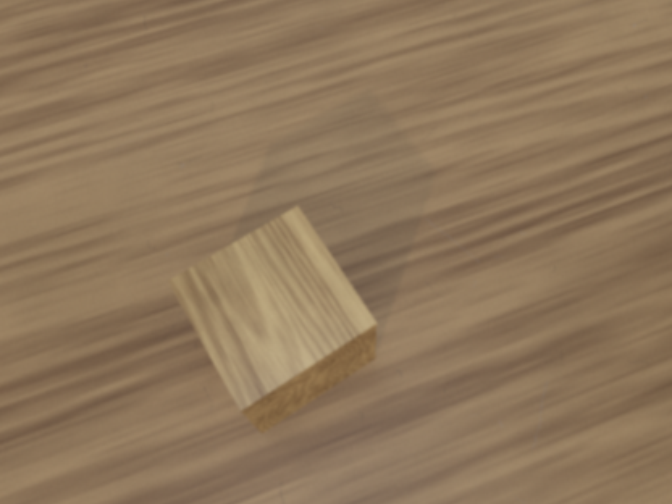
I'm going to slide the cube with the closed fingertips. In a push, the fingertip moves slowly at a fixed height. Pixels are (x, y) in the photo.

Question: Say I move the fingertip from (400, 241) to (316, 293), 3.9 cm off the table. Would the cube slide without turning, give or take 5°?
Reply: Yes
